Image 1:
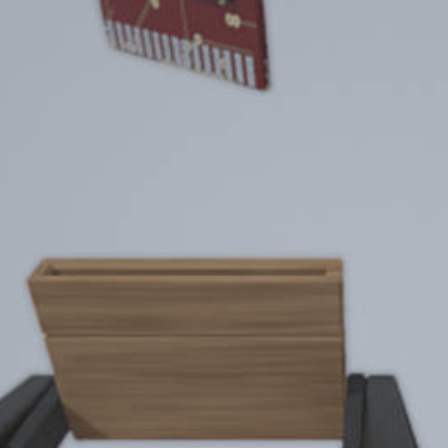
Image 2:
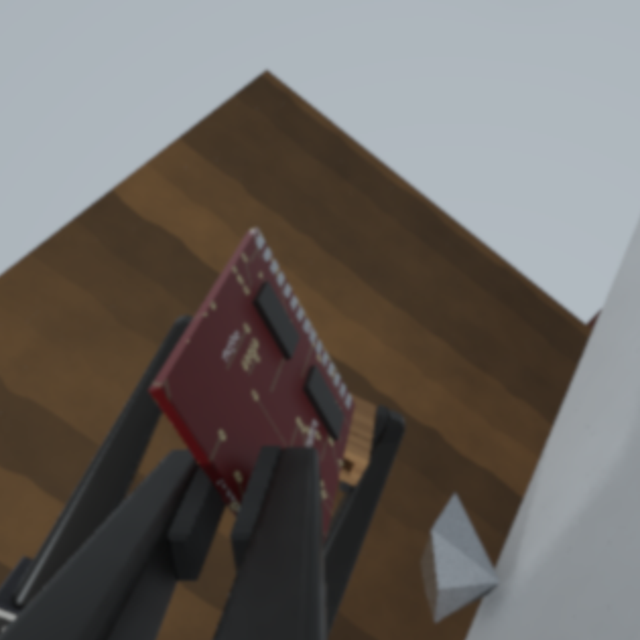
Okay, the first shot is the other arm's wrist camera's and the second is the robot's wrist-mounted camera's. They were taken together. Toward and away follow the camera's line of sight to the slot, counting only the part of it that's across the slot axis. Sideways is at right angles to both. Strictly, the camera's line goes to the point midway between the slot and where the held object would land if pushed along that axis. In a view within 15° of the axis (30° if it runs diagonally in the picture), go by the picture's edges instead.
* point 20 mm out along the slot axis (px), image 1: (158, 91)
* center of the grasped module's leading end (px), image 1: (184, 68)
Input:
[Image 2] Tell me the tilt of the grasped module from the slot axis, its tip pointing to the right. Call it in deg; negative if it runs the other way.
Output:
+0.2
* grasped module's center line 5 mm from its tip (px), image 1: (178, 28)
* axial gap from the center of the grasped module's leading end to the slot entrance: 15.6 mm
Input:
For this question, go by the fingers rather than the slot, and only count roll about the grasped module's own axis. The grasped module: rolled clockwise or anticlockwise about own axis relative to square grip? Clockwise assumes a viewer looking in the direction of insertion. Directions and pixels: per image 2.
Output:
anticlockwise
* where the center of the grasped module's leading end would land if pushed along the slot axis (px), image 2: (316, 288)
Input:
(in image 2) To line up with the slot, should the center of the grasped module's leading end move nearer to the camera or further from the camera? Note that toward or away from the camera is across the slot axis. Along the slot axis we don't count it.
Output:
further
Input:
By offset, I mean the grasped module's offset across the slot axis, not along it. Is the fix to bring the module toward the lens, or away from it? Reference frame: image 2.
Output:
Away from the lens, 29.3 mm.
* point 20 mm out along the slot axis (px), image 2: (252, 489)
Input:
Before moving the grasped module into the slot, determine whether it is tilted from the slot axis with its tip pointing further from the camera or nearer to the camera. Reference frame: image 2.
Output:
nearer
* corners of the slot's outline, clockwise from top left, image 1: (53, 265), (326, 265), (325, 273), (46, 273)
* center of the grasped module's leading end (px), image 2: (304, 322)
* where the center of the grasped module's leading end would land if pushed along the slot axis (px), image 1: (201, 181)
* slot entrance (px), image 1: (188, 269)
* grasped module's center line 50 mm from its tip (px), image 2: (235, 507)
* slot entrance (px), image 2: (272, 433)
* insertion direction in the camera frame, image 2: [0.00, -0.51, 0.86]
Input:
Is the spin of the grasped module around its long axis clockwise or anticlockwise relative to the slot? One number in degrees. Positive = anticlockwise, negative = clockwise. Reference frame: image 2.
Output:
-38.5
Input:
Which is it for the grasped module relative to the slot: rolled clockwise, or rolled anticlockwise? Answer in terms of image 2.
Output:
clockwise
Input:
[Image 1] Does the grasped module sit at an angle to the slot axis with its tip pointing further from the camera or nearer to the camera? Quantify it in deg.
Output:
further, 2.9 deg
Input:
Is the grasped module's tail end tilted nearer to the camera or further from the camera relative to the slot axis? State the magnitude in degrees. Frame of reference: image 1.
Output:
nearer, 2.9 deg
